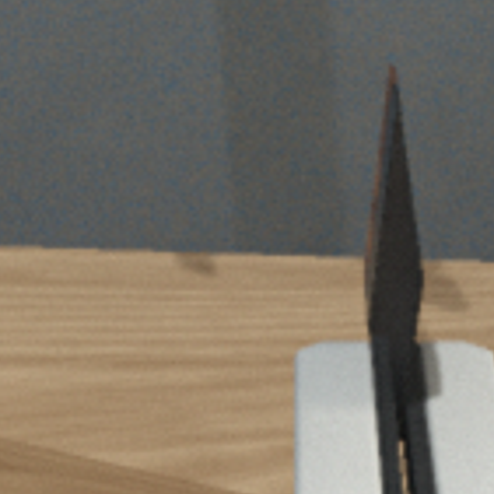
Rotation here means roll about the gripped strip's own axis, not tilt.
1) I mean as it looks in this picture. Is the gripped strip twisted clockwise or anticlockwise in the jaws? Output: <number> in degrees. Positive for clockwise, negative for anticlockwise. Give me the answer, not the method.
5

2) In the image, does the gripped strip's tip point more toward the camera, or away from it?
Away

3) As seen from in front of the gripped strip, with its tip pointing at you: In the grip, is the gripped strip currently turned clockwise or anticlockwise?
Anticlockwise

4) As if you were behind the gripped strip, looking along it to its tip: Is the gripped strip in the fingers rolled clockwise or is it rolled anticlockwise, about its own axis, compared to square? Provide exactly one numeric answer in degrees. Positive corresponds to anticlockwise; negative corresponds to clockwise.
-5

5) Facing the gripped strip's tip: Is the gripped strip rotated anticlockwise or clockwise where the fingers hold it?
Anticlockwise
